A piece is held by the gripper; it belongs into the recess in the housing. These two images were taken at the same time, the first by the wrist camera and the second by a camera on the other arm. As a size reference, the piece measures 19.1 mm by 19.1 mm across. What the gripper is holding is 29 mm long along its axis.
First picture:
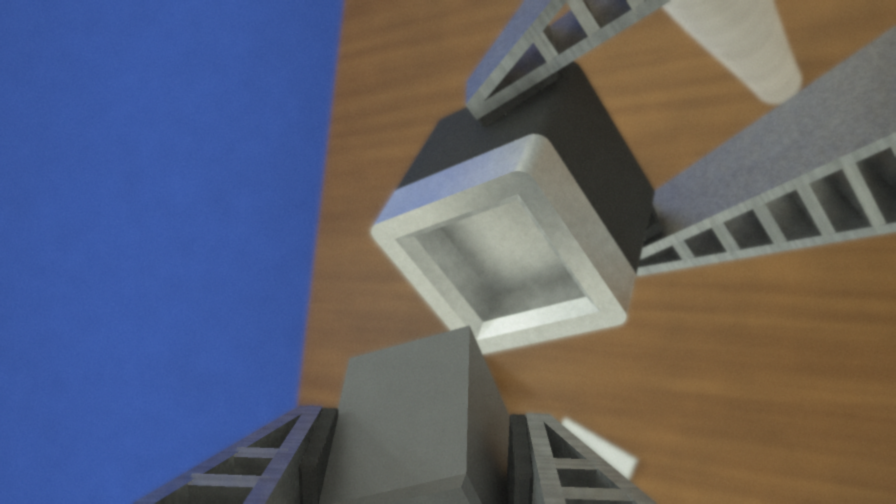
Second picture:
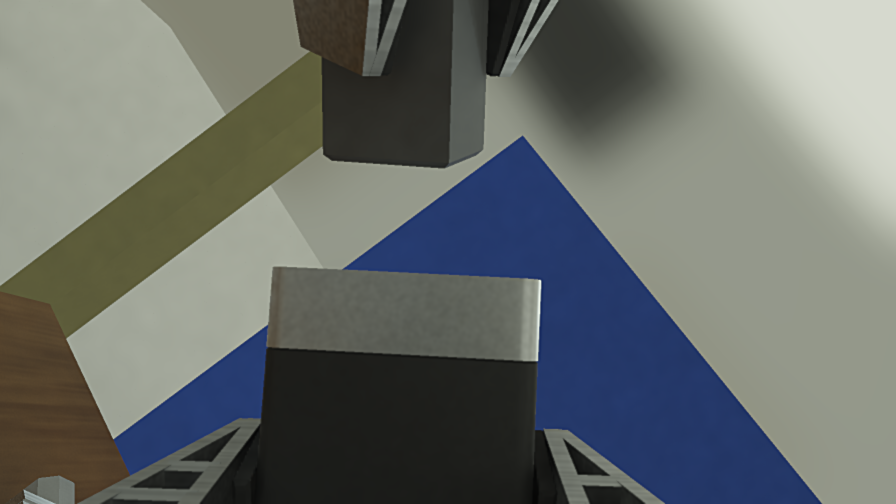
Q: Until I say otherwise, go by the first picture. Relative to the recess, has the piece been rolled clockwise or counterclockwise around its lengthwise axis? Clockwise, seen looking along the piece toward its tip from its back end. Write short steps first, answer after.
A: Across its tip, its midline runs from (380, 396) to (484, 370)
Matched to the recess, that would run from (387, 405) to (478, 360)
So it's rolled about 14° clockwise
=> clockwise
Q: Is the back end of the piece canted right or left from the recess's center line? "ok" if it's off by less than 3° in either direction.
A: right
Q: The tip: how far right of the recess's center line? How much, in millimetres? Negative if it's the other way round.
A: -2.4
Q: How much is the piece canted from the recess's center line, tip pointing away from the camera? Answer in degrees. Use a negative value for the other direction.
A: +15
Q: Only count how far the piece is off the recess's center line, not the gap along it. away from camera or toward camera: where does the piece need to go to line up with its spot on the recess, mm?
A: toward camera, 7.6 mm
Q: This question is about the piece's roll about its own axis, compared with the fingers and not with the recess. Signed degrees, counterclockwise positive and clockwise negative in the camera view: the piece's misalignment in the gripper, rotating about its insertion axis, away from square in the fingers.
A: 21°
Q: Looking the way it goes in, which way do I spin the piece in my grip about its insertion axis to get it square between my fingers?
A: Clockwise
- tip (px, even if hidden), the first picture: (432, 383)
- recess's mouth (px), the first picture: (495, 274)
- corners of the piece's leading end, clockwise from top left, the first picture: (358, 356), (465, 327), (502, 409), (401, 434)
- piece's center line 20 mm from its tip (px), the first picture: (423, 487)
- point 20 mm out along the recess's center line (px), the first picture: (456, 366)
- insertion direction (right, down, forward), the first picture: [0.32, -0.65, 0.69]
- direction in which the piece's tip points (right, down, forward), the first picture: [0.03, -0.54, 0.84]
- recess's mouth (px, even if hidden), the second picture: (415, 281)
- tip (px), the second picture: (407, 158)
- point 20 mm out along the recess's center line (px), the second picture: (423, 142)
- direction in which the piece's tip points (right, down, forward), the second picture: [-0.03, 0.97, 0.24]
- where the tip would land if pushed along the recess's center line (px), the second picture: (400, 284)
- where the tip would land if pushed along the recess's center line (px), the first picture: (470, 296)
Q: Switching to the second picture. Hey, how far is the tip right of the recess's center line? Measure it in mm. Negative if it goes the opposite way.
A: -2.2
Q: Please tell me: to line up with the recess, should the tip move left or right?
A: right
